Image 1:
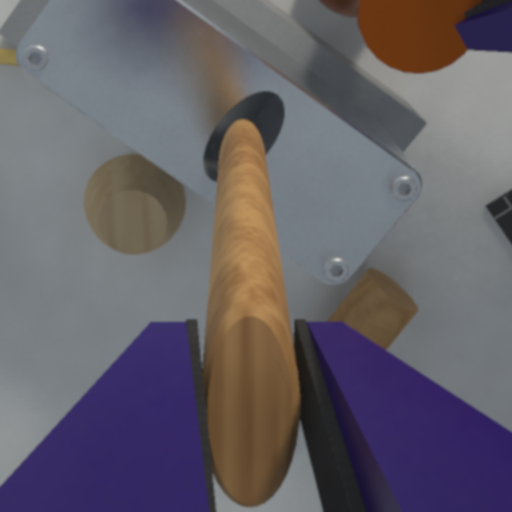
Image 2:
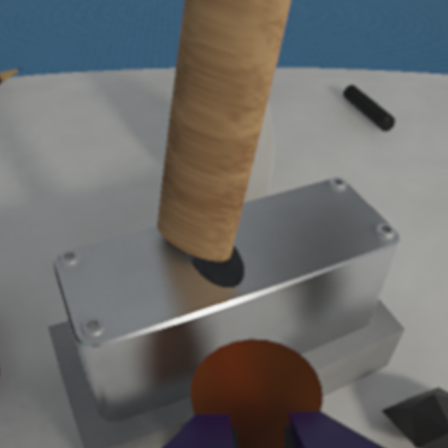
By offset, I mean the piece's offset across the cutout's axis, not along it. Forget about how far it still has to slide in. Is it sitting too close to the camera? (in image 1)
No

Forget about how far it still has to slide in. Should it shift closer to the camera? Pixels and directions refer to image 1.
Yes

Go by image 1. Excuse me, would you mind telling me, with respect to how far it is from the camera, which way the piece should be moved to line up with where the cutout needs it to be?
Nearer the camera

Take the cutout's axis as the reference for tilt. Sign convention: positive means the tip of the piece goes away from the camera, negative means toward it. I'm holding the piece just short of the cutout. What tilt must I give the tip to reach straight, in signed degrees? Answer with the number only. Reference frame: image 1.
-7

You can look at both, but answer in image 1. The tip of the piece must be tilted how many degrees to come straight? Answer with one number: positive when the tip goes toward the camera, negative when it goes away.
+7°

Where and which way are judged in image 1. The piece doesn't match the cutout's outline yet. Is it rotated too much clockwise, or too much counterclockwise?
It's rotated too much counterclockwise.

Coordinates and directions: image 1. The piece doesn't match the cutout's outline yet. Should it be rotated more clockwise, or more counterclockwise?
It should be rotated more clockwise.

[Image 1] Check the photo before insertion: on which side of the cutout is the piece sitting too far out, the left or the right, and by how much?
The left, 2 mm

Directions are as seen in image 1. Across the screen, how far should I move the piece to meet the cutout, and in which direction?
2 mm to the right

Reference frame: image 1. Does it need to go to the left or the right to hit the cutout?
right

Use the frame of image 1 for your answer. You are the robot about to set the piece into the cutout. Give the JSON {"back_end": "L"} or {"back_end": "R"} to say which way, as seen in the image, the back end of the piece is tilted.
{"back_end": "L"}

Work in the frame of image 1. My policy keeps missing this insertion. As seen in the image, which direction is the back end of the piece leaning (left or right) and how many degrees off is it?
Left, 3 degrees

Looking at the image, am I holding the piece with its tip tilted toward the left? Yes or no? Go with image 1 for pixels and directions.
No
